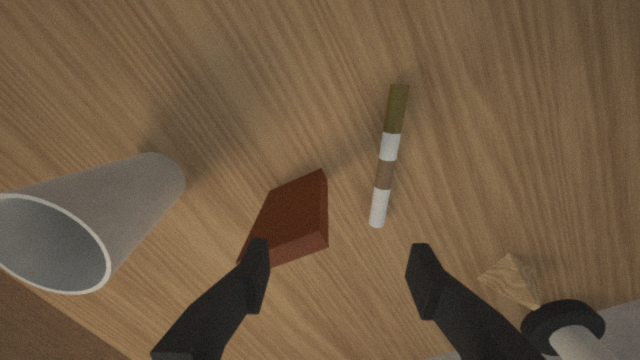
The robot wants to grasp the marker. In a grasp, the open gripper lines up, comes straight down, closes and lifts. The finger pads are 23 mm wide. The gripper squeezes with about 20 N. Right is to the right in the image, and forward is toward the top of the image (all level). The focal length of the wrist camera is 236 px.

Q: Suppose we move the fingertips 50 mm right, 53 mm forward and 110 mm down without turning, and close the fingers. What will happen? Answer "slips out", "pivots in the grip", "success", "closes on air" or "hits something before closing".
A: success
